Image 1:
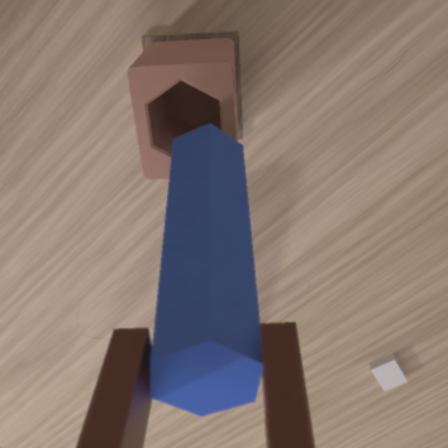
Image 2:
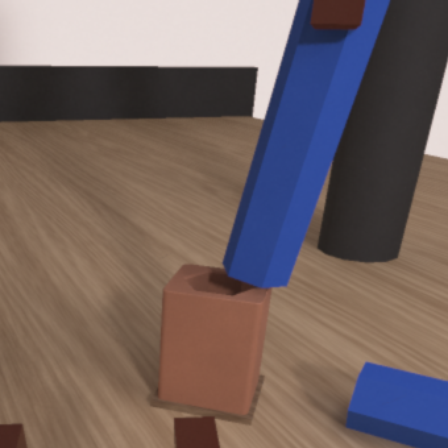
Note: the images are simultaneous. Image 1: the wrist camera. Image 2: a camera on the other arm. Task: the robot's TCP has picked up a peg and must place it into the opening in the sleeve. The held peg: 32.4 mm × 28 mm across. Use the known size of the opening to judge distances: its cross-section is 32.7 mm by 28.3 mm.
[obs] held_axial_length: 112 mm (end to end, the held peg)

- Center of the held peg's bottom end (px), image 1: [206, 160]
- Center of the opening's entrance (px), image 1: [185, 124]
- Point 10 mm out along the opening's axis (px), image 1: [183, 131]
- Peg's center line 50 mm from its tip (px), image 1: [206, 234]
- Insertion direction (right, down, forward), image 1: [0.01, -0.57, 0.82]
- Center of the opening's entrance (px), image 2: [220, 281]
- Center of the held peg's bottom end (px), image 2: [253, 274]
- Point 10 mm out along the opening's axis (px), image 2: [222, 260]
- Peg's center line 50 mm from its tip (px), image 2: [290, 163]
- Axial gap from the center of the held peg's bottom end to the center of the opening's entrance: 2.9 mm
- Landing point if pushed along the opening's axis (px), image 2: [253, 280]
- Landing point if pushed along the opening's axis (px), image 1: [207, 157]
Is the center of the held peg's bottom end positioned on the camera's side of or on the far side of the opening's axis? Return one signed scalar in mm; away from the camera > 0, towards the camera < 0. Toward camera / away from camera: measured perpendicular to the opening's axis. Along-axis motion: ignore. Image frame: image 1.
+11.4
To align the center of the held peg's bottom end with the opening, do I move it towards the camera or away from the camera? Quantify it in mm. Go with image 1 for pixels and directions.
Towards, 11.4 mm
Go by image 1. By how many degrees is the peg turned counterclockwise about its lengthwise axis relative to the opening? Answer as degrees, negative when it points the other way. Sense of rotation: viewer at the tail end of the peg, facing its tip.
-9
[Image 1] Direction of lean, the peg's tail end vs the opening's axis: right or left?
Right
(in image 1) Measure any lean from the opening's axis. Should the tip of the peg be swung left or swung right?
It should be swung right.
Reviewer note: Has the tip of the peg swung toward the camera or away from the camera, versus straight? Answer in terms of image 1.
The tip has swung 9° toward the camera.
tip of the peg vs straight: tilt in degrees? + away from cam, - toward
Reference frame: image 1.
-9°
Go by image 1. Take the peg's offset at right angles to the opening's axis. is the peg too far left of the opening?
no
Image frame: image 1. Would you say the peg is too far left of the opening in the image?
No
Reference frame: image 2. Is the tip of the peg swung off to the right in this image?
No.
